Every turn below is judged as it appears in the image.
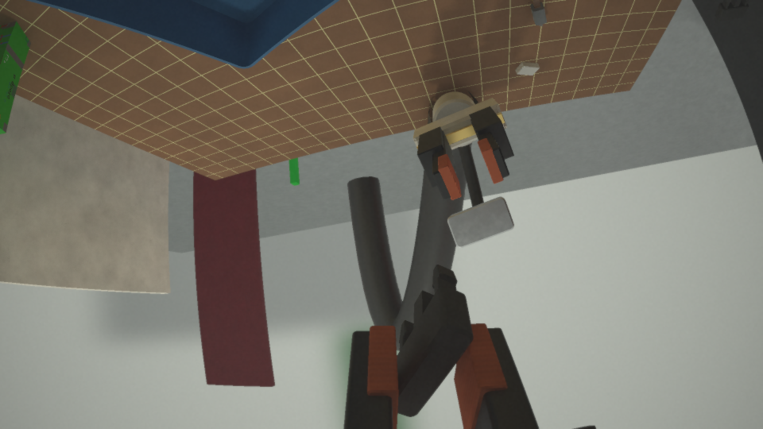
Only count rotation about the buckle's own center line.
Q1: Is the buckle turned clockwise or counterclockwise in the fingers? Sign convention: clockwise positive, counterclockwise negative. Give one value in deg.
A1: 24
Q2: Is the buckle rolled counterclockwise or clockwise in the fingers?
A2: clockwise
